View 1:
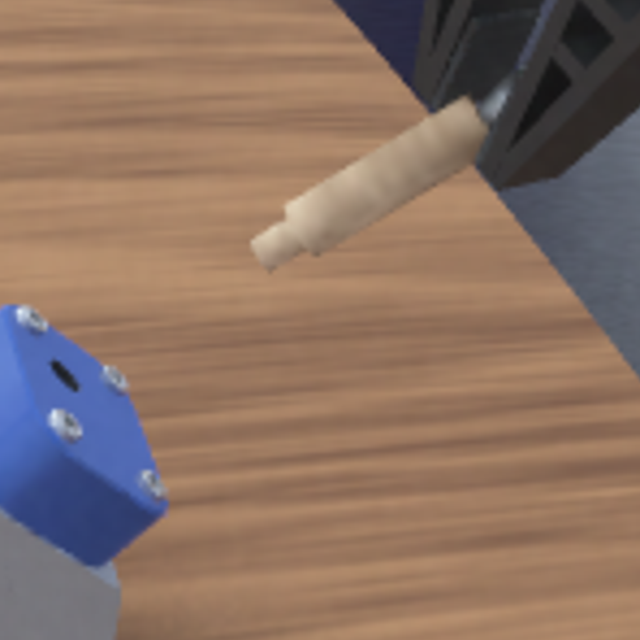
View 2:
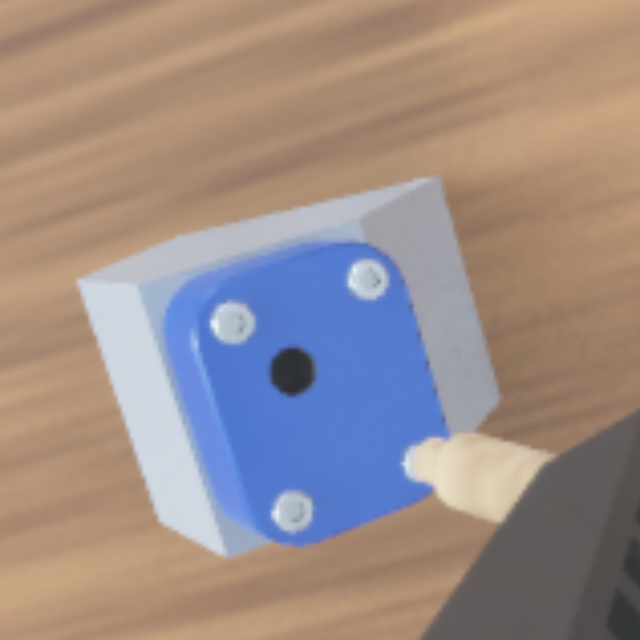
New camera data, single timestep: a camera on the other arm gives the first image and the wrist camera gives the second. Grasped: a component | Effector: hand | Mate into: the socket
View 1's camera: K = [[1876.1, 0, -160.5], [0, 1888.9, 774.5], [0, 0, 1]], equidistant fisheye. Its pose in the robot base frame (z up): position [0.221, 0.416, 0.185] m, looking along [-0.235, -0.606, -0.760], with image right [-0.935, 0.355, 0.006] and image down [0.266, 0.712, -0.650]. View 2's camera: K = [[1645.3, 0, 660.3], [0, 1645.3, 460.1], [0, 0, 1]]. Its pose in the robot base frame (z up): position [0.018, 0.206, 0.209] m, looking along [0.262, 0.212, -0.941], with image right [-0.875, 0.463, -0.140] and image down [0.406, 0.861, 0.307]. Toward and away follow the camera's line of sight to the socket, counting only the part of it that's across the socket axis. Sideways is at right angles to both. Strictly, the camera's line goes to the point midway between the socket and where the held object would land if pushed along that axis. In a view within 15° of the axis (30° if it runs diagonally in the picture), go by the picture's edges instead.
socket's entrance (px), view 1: (65, 376)
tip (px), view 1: (260, 256)
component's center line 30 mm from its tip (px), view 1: (441, 146)
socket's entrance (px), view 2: (293, 371)
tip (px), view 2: (432, 460)
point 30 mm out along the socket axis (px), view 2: (383, 389)
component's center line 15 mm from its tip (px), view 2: (509, 484)
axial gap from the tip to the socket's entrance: 35.6 mm
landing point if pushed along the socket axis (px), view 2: (319, 429)
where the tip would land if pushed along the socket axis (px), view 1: (82, 413)
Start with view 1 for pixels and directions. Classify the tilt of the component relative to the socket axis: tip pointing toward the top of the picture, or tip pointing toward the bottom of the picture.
up
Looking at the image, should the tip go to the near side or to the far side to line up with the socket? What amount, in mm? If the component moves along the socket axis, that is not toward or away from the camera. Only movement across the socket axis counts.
far side, 6.0 mm
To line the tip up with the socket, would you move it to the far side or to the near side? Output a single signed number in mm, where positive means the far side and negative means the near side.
6.0
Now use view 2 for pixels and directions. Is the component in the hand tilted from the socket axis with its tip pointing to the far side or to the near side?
near side
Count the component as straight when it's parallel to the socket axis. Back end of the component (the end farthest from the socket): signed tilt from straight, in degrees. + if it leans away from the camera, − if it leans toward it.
9°
